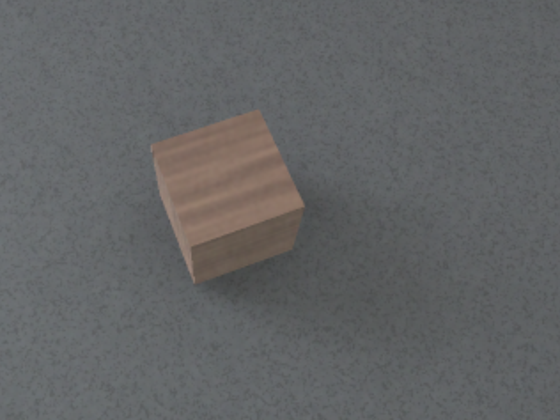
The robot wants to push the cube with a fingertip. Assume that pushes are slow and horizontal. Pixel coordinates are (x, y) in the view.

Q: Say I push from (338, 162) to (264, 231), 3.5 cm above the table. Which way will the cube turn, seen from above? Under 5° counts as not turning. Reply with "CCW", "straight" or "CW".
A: CW
